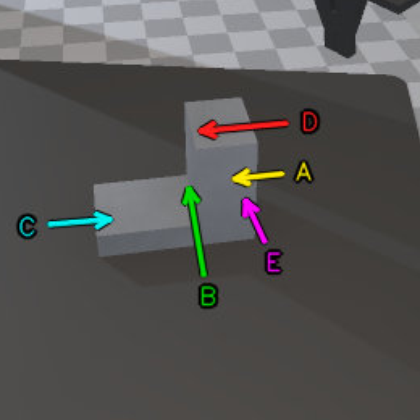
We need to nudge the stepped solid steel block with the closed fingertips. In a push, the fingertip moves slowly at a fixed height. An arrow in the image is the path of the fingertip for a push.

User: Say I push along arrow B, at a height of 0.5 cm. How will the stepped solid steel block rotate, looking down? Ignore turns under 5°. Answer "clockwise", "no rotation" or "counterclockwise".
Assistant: clockwise
